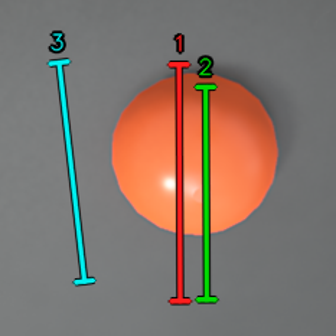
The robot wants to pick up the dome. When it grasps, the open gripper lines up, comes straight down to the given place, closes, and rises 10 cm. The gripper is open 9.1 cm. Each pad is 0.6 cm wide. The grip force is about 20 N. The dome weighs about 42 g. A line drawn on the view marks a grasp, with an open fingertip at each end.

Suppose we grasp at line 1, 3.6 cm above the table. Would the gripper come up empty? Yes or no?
Yes
